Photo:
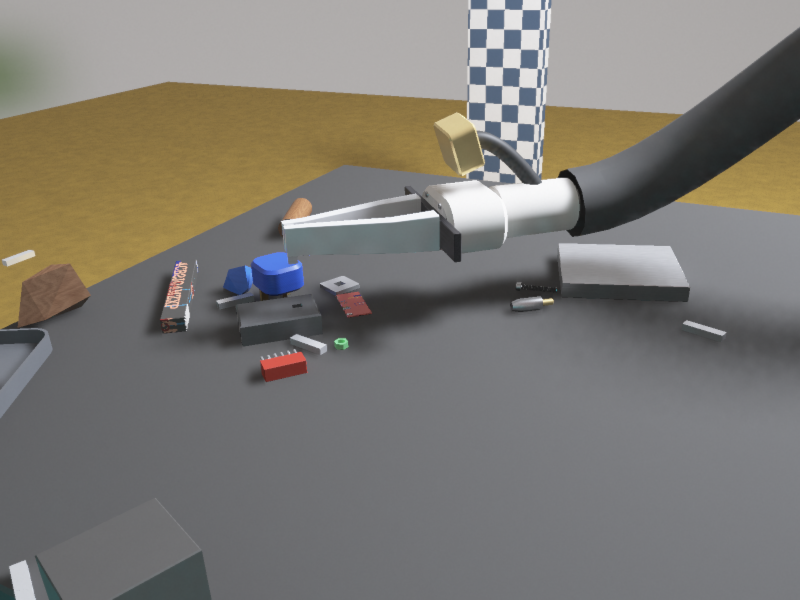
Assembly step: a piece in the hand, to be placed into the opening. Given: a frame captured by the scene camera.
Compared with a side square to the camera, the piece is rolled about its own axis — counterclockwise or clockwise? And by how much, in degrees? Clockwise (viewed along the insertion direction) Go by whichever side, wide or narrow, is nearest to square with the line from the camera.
Unclear from this view: somewhere between 30.0° clockwise and 19.0° counterclockwise. A closer look or another angle would help.
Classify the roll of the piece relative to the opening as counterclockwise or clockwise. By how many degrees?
Hard to tell from this view: somewhere between 30.0° clockwise and 19.0° counterclockwise. I'd look again from closer, or from another side.
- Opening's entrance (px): (297, 305)
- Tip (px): (292, 262)
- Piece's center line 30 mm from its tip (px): (289, 227)
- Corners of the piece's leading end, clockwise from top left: (287, 262), (296, 260), (297, 263), (288, 264)
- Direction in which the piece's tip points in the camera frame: [0.03, 0.90, 0.44]
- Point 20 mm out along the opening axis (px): (295, 283)
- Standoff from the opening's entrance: 38.7 mm
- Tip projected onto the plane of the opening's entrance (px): (297, 305)
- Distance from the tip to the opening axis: 0.2 mm
